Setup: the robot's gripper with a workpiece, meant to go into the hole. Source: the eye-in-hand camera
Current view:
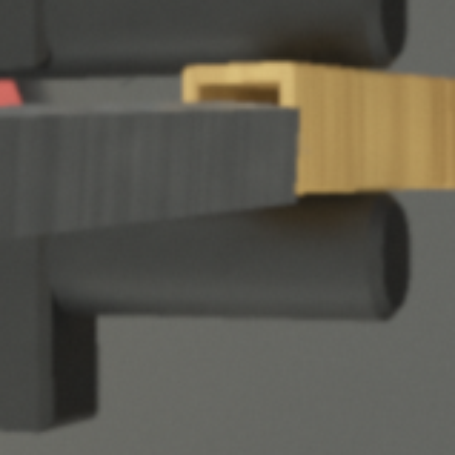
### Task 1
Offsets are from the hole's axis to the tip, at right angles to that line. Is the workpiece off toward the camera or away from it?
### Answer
toward

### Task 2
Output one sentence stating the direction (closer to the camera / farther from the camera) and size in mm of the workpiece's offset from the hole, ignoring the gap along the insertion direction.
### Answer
The workpiece is 6.3 mm closer to the camera.

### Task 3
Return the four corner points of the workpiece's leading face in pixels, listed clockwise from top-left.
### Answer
[219, 100], [302, 107], [297, 202], [214, 193]

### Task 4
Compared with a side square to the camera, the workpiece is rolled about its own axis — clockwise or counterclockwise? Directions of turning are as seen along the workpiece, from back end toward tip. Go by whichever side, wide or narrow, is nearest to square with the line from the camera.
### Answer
Clockwise

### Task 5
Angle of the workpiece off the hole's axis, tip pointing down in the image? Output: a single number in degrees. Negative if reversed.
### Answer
-2

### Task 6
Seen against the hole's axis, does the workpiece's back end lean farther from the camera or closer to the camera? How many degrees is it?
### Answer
Closer, 1°

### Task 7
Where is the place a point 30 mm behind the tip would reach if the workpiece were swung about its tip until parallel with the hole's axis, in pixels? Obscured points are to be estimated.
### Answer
[41, 148]

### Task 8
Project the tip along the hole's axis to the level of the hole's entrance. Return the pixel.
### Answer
[302, 151]

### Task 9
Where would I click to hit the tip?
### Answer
[258, 151]

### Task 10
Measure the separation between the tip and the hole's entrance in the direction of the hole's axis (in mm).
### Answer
7.7 mm

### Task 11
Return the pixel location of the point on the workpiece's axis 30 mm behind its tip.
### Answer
[48, 166]

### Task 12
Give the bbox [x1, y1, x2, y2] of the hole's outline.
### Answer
[197, 80, 279, 175]

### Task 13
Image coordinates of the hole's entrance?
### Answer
[238, 128]

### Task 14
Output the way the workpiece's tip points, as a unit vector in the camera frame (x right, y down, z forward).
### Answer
[0.47, -0.05, 0.88]

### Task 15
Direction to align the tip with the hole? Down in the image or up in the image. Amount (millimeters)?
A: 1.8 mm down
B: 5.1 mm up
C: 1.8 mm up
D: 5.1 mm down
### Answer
C

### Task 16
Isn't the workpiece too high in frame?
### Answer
No
